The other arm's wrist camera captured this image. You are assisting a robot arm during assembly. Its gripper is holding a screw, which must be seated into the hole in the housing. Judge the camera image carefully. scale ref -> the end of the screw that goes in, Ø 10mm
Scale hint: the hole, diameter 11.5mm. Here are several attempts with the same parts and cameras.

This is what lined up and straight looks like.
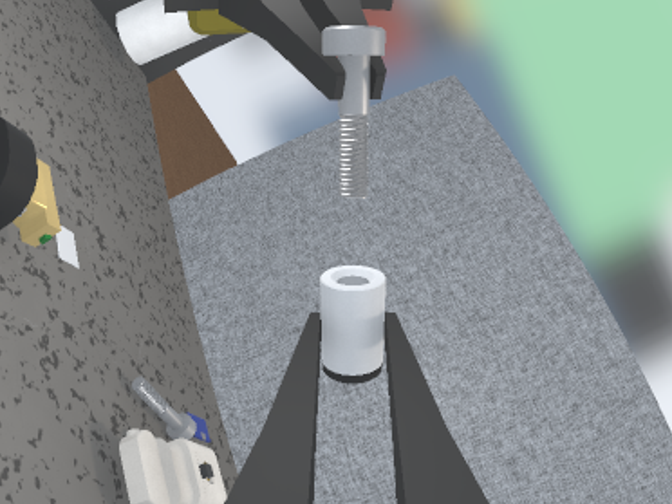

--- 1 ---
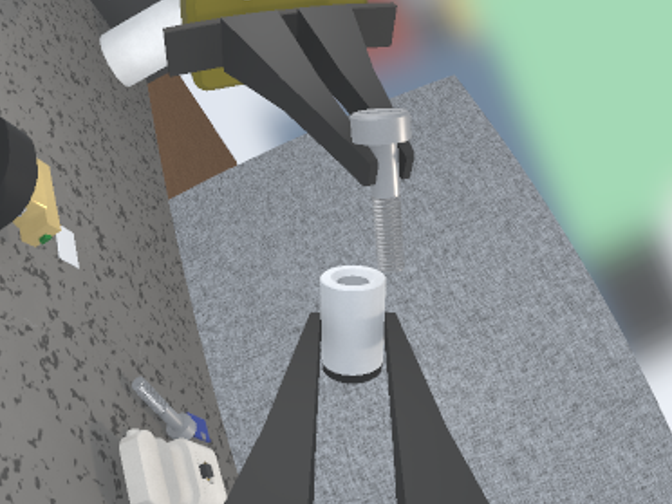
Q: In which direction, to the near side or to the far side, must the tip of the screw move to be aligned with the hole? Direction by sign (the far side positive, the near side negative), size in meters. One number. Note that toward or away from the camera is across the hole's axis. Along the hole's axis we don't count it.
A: -0.0045
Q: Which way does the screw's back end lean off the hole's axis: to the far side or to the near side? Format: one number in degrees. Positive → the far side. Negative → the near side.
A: -4
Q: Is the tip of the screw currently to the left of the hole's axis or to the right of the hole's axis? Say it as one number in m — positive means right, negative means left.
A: 0.0131
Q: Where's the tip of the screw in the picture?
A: (390, 267)
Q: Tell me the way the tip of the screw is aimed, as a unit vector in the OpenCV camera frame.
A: [0.09, 0.84, 0.53]
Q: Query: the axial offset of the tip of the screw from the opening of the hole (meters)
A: 0.0020 m

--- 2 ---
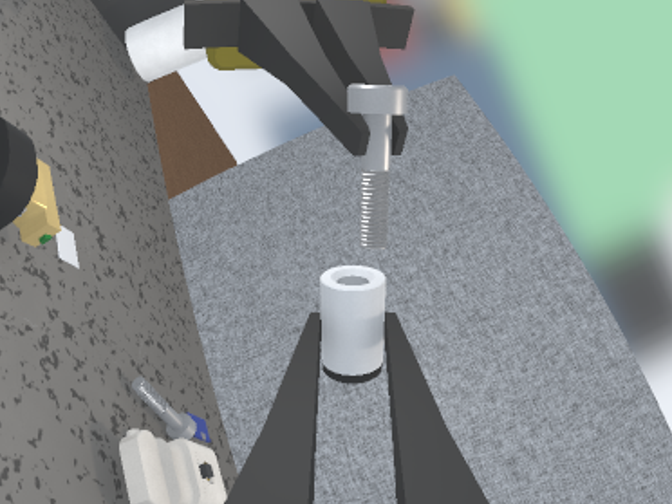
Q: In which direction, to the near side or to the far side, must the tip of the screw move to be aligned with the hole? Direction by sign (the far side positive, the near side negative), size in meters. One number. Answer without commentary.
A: -0.0030
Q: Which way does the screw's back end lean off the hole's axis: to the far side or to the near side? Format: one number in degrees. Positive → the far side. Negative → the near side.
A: 1
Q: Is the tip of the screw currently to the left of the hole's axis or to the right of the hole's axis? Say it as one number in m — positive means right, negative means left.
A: 0.0068
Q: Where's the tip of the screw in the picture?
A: (373, 246)
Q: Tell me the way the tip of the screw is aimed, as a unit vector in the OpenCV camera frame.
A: [-0.01, 0.88, 0.47]
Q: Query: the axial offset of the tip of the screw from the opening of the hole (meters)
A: 0.0102 m

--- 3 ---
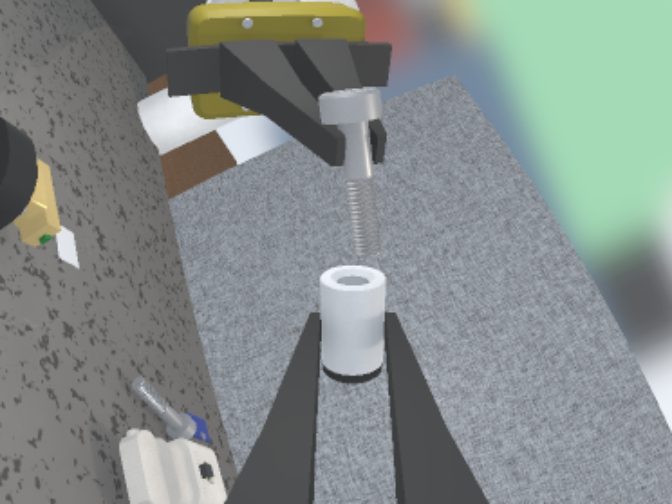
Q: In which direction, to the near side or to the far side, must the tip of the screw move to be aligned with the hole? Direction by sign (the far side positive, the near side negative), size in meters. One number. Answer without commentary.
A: -0.0005
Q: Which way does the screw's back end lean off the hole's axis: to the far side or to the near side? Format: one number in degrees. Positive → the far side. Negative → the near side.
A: -2
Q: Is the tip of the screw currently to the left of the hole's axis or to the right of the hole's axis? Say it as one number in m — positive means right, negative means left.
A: 0.0050
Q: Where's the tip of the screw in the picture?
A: (368, 252)
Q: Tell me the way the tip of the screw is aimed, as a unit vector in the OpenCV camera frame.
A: [0.12, 0.85, 0.51]
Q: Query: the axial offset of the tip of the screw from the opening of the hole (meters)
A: 0.0087 m

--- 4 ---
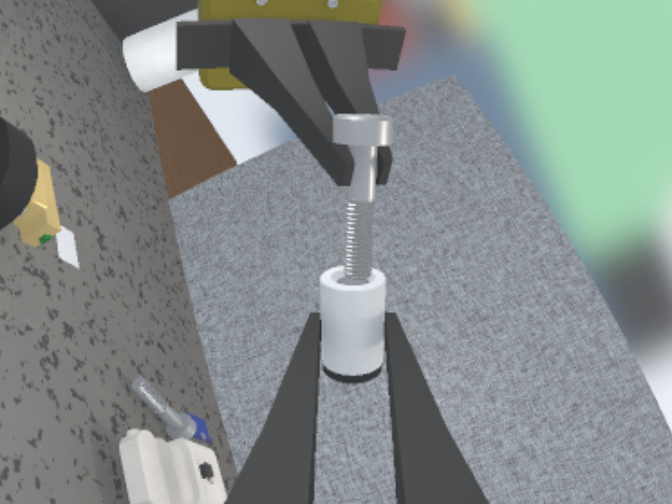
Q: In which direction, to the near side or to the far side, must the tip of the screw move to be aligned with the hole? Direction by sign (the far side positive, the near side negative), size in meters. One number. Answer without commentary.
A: -0.0014
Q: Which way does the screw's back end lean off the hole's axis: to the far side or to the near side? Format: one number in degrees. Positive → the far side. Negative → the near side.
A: 2
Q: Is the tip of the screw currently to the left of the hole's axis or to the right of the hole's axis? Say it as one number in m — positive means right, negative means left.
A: 0.0016
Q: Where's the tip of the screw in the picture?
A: (357, 274)
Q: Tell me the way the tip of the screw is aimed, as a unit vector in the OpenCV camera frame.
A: [-0.03, 0.89, 0.46]
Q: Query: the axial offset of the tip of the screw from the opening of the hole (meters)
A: 0.0003 m

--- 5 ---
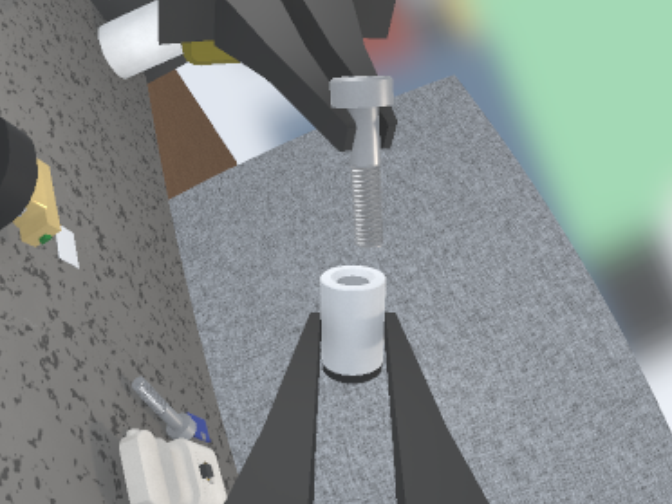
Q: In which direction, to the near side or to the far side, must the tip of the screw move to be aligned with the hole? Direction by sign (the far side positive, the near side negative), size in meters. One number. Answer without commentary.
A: 0.0032
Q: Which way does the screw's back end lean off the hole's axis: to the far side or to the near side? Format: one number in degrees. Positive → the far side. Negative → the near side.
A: -1
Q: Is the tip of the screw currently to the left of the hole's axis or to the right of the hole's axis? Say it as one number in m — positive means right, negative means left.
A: 0.0053
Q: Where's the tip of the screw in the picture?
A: (368, 244)
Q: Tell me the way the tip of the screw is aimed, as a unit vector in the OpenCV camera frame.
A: [0.06, 0.87, 0.49]
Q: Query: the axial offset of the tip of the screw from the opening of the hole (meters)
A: 0.0130 m

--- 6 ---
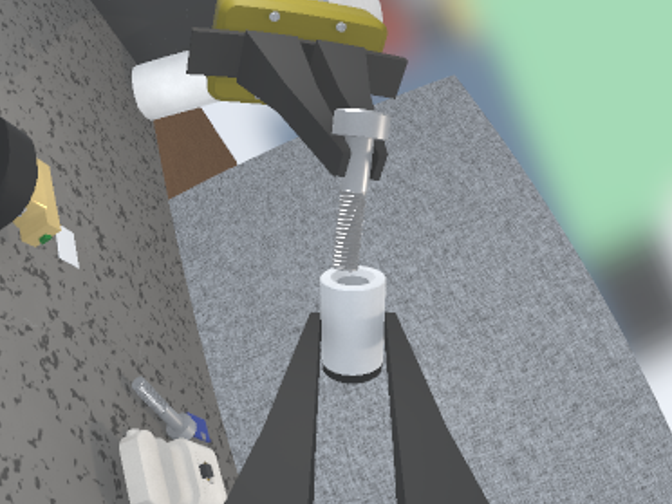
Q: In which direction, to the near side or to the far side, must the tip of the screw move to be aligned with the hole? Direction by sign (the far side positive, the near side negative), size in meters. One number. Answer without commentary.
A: -0.0033
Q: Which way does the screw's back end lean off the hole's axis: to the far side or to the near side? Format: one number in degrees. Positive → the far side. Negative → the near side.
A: 9
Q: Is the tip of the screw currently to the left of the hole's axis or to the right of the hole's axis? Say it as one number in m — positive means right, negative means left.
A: -0.0029
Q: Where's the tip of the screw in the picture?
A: (344, 268)
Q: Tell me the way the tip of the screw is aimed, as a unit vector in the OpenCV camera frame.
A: [-0.11, 0.94, 0.33]
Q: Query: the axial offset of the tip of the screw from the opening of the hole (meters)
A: 0.0018 m
